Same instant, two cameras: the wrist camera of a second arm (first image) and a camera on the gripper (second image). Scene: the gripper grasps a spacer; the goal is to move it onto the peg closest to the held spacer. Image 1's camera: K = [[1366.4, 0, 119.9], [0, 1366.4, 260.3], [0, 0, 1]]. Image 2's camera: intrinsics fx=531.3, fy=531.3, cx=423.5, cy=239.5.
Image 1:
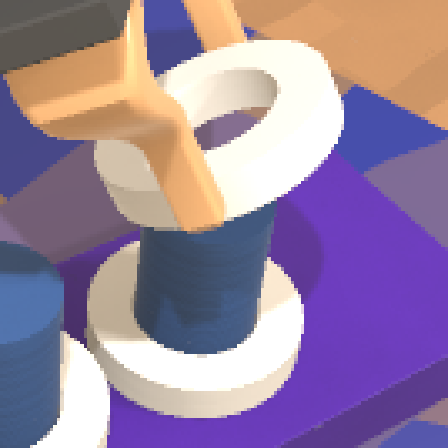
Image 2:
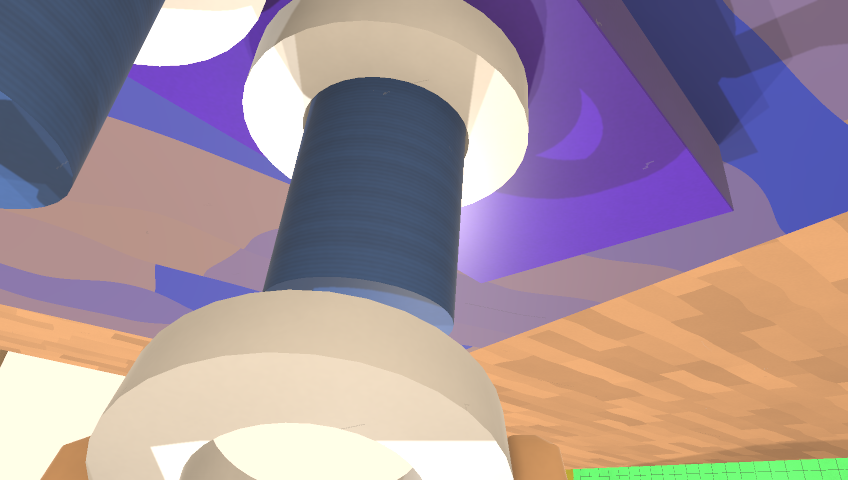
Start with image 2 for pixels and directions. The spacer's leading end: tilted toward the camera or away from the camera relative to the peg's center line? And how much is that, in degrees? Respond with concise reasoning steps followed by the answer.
If it were straight, the spacer would be seen about 82° from end-on
It's seen about 54° from end-on
Its rear end leans 82 - 54 = 28° toward the camera, so its leading end points away from the camera
Answer: 28 degrees away

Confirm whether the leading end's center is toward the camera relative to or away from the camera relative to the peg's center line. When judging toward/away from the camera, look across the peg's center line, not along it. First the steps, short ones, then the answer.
Image 2: leading end at [319, 433], peg at [357, 318]
Image 1: leading end at [226, 150], peg at [210, 198]
Let g be the gap along the axis, d the offset away from image 2's camera, and s the offset to the right in image 2
s ≈ -2.4 mm
In image 2 it looks 13.9 mm out along the axis: 0.94 g + 0.34 d + 0.01 s = 13.9
In image 1 it looks 1.5 mm across the axis (right is positive): 0.98 d + 0.2 s = 1.5
Solving: g = 14.1 mm, d = 2.0 mm
Answer: away

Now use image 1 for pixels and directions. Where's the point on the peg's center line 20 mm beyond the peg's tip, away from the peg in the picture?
[222, 114]

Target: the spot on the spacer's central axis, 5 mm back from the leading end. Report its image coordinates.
[215, 128]

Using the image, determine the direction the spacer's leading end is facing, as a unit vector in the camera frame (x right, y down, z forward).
[0.40, 0.75, 0.53]

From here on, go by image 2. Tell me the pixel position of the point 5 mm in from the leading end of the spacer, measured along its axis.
[311, 471]

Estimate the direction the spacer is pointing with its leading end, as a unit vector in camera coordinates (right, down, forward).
[0.00, -0.54, 0.84]

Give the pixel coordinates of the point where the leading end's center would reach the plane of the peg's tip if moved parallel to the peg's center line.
[338, 321]

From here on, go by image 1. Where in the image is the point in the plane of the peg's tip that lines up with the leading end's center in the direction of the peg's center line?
[217, 209]
